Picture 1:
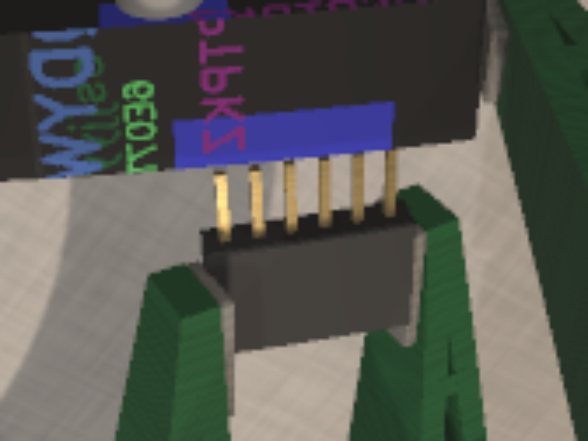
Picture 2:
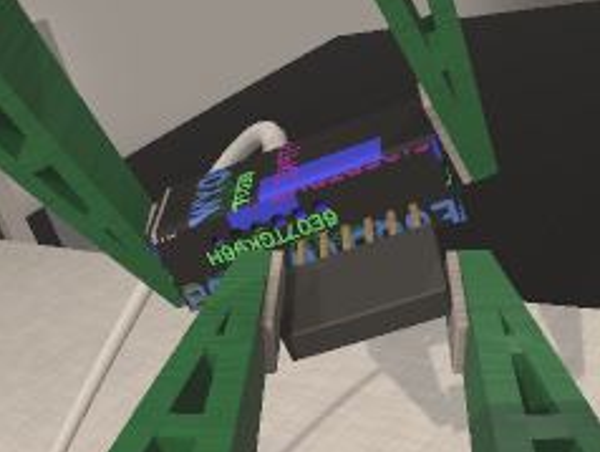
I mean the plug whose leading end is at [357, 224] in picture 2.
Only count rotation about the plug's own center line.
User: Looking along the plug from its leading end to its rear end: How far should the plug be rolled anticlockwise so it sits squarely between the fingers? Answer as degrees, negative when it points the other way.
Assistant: +19
